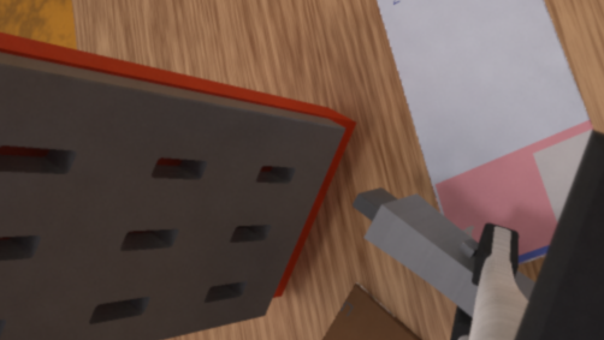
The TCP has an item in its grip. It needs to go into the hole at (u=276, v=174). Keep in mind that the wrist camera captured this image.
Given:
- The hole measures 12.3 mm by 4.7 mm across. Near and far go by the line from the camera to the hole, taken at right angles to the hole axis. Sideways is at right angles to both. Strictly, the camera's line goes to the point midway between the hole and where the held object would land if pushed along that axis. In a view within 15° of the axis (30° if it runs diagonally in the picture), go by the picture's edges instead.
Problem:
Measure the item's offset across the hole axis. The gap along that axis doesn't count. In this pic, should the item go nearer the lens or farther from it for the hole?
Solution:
Nearer

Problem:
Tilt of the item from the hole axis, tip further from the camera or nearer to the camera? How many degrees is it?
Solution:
nearer, 9°

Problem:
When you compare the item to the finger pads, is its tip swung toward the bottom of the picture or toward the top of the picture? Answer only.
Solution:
up

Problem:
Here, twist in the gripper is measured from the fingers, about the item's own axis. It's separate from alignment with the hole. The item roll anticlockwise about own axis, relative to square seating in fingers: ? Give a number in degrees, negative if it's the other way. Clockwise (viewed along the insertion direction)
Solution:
-5

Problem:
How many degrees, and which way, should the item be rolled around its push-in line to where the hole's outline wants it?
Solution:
7° clockwise.

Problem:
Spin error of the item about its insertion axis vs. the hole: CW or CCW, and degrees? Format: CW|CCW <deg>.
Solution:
CCW 7

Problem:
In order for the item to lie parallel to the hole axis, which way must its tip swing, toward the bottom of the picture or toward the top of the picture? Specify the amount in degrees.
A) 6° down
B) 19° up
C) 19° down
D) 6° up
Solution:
A
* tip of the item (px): [367, 196]
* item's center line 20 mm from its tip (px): [426, 240]
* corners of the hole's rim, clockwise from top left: [262, 165], [296, 168], [289, 183], [254, 182]
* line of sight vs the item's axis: 68°
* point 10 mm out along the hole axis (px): [303, 191]
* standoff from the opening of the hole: 21.1 mm
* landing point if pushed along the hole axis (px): [310, 163]
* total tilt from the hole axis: 11°
